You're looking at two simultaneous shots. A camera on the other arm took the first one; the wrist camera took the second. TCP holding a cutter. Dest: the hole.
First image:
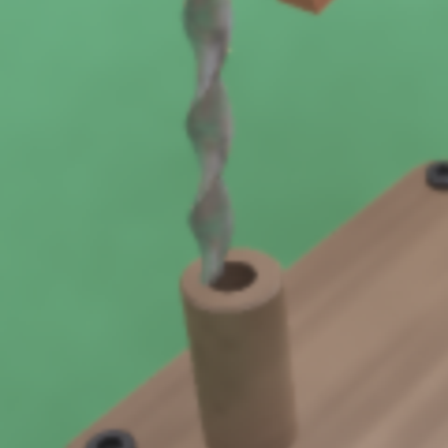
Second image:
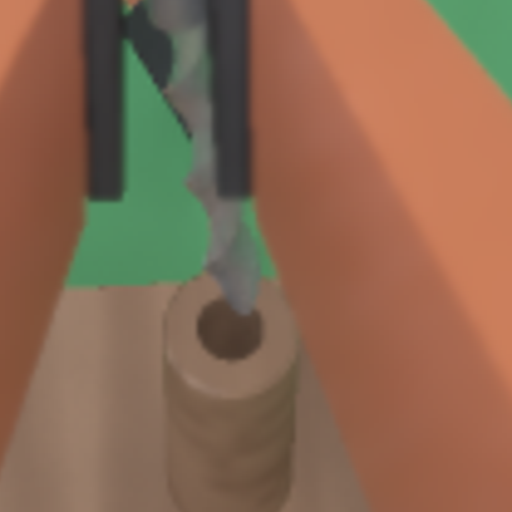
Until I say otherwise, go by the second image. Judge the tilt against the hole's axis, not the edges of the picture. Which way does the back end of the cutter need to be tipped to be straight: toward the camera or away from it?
The back end needs to be tipped away from the camera.
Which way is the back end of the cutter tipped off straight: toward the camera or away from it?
The back end is tipped toward the camera.
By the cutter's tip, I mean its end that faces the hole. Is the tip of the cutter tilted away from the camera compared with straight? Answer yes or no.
yes
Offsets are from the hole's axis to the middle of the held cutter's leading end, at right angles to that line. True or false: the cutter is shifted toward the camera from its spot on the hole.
False
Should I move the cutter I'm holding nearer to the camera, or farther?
I should move it nearer.
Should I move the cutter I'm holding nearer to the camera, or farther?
I should move it nearer.
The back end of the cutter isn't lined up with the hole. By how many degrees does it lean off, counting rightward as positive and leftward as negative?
-6°
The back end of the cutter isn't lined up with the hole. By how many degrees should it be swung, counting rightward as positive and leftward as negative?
+6°
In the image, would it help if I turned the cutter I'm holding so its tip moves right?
No
